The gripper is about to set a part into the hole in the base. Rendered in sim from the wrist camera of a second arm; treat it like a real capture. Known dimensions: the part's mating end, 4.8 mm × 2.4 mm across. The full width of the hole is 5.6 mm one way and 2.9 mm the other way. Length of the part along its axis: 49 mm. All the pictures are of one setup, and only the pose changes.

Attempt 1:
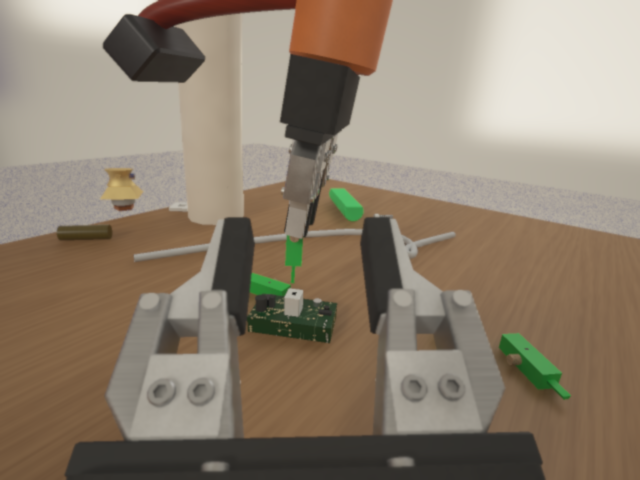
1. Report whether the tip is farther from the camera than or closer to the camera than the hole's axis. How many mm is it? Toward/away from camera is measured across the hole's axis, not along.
1.5 mm farther
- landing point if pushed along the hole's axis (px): (292, 292)
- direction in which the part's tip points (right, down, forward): [-0.06, 0.99, 0.11]
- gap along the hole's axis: 7.2 mm

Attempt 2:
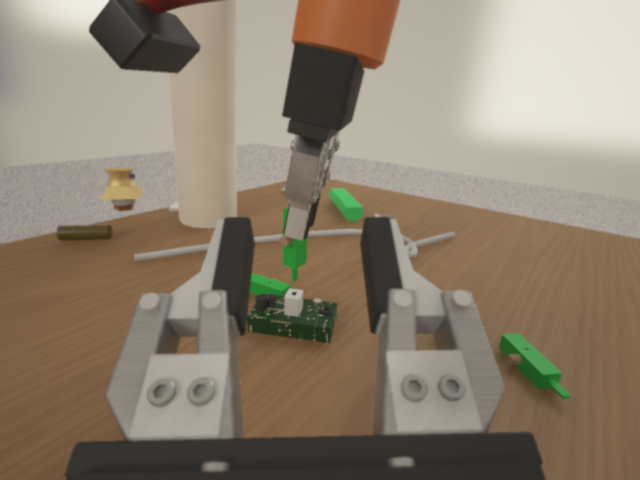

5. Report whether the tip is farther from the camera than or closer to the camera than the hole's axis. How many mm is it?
0.0 mm
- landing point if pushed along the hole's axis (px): (293, 293)
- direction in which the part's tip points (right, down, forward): [-0.05, 0.93, 0.36]
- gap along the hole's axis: 9.5 mm

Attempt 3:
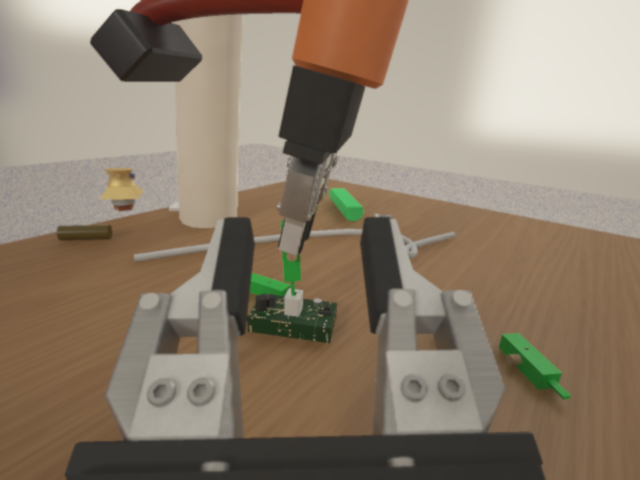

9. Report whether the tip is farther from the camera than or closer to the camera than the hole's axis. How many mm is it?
3.2 mm closer
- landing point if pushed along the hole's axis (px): (293, 296)
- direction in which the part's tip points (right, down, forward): [0.02, 0.94, 0.33]
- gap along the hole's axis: 1.1 mm

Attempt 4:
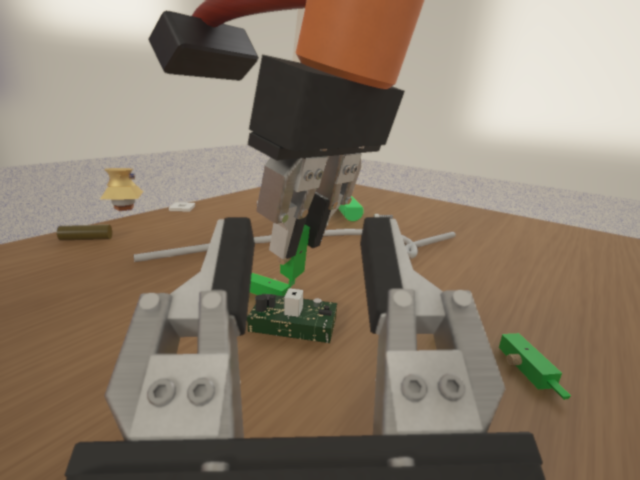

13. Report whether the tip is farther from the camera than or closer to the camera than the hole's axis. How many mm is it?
1.9 mm farther
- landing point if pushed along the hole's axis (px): (291, 292)
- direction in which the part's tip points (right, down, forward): [-0.10, 0.74, 0.66]
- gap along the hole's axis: 5.5 mm

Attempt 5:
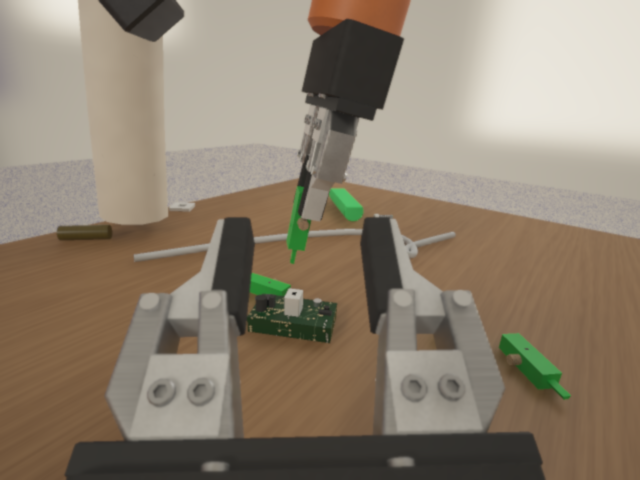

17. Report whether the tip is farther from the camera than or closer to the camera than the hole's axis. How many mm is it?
2.9 mm farther
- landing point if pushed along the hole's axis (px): (291, 291)
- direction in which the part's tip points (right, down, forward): [-0.21, 0.90, 0.39]
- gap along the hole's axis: 21.1 mm

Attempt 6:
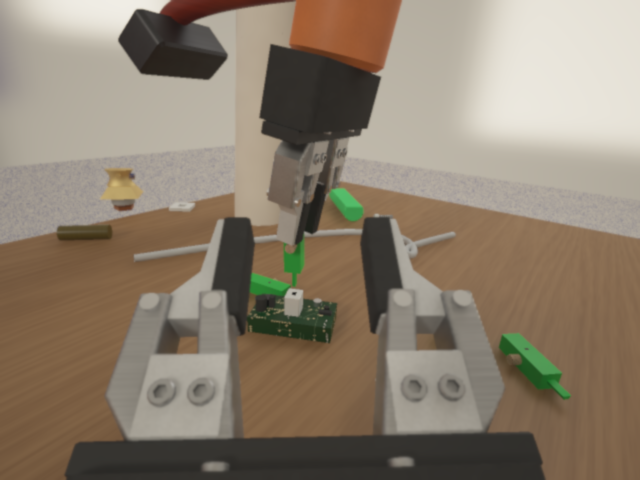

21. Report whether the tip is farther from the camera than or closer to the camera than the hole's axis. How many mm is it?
2.2 mm closer
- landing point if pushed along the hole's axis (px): (294, 295)
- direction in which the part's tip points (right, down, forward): [-0.02, 0.92, 0.39]
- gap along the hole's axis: 7.3 mm

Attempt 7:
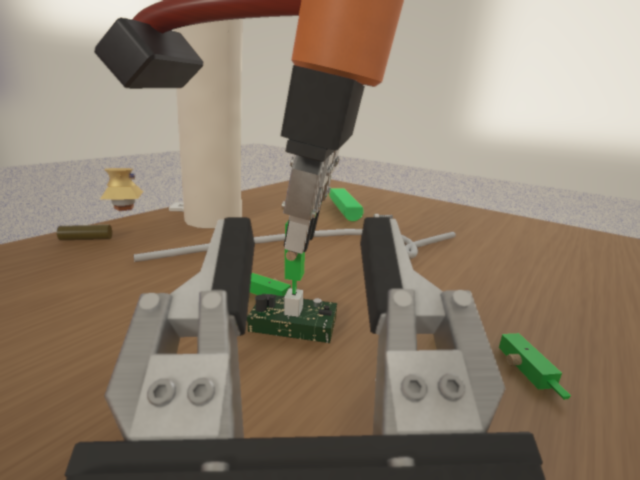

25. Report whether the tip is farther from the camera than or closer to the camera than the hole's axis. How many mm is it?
0.0 mm
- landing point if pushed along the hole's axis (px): (294, 293)
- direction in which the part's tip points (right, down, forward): [-0.05, 0.93, 0.36]
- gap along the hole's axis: 0.8 mm

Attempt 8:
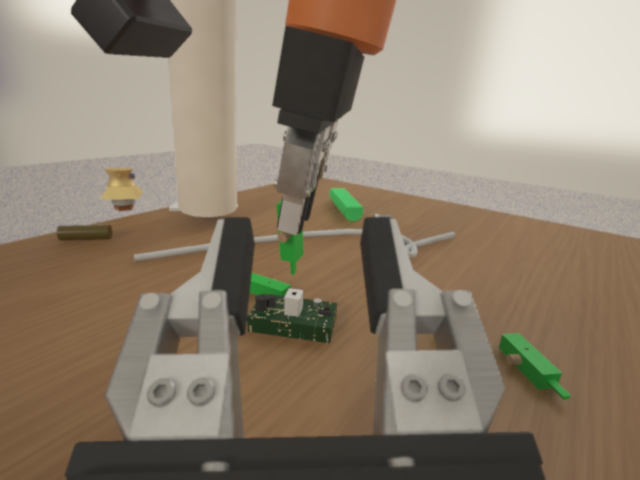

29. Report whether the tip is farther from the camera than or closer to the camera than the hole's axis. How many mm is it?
1.6 mm closer
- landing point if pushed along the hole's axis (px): (292, 294)
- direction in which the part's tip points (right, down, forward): [0.02, 0.89, 0.46]
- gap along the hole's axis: 15.6 mm
